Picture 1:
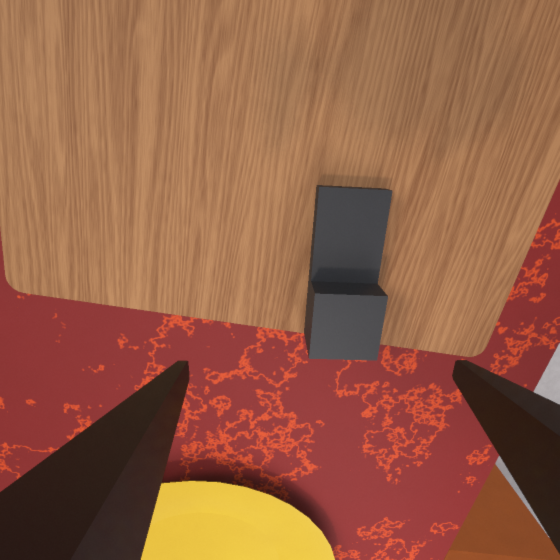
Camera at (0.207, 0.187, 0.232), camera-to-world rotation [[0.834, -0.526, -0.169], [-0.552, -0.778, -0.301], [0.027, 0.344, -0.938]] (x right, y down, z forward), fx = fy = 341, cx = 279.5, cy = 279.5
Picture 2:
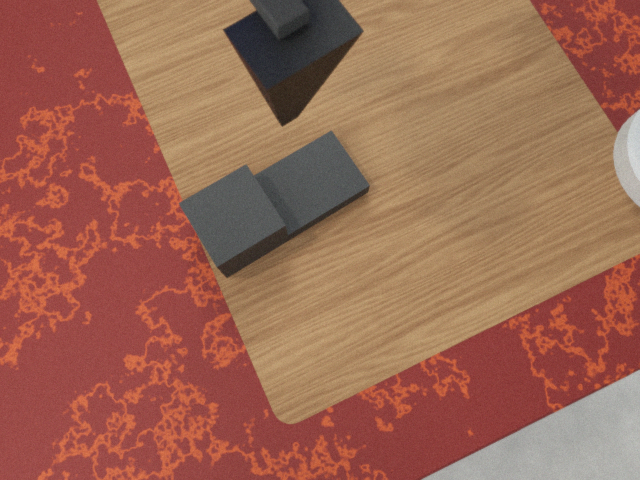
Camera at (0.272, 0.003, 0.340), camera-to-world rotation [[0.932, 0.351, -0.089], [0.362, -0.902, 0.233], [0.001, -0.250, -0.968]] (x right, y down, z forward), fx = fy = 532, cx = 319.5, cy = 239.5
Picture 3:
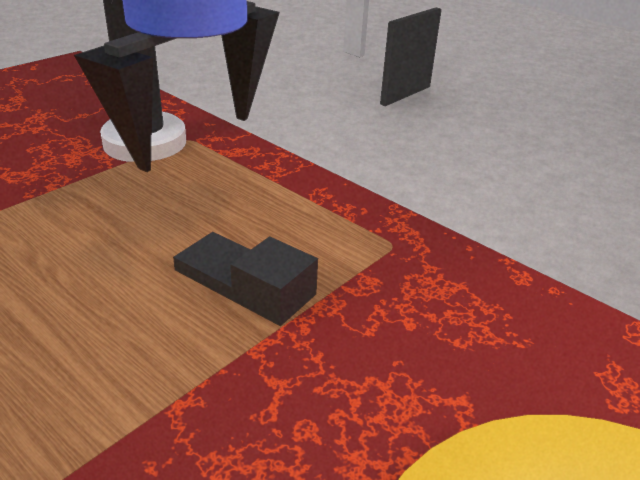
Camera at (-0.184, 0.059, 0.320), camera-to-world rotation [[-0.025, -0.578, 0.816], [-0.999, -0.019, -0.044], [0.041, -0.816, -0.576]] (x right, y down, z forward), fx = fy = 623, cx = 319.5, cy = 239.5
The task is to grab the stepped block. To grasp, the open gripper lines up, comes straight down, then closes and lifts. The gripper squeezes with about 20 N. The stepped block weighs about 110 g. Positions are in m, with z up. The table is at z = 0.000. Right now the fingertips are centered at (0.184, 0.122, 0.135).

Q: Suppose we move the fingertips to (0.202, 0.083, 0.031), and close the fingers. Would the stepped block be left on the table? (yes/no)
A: no

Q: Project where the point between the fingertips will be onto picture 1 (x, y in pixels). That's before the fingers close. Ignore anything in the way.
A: (354, 302)

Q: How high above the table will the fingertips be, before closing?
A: 0.031 m
